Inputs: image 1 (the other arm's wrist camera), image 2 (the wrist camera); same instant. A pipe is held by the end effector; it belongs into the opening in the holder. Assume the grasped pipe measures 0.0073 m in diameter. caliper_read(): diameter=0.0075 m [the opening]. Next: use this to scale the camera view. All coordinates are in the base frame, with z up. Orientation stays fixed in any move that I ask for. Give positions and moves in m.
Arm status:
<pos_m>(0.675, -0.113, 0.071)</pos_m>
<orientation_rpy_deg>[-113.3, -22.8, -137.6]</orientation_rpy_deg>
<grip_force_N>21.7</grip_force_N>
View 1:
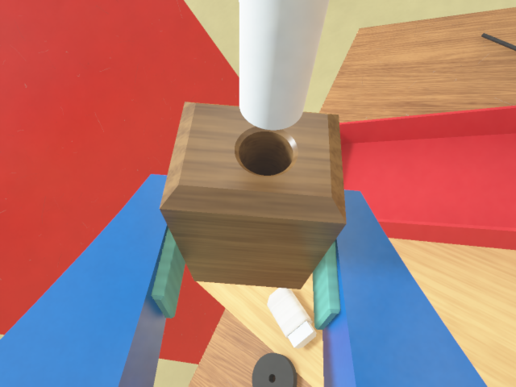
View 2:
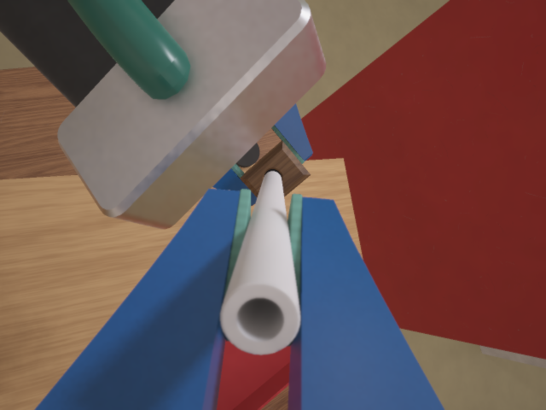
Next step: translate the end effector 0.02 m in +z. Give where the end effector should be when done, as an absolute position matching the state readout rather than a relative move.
(0.675, -0.113, 0.091)
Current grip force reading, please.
21.7 N
